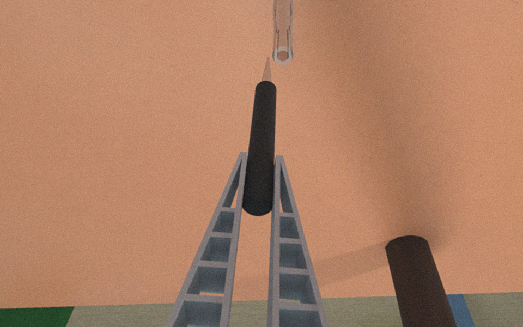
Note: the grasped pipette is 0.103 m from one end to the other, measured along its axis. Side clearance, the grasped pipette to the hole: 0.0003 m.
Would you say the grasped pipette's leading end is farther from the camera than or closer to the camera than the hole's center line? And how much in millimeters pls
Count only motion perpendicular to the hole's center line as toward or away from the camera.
closer, 3.4 mm

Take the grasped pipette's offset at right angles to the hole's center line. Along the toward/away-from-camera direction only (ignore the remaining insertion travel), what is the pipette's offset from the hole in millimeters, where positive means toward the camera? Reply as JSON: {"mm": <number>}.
{"mm": 3.4}
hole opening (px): (282,56)
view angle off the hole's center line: 27°
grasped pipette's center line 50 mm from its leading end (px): (264,112)
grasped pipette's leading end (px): (268,57)
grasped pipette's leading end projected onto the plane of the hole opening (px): (268,49)
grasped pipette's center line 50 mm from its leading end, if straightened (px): (264,112)
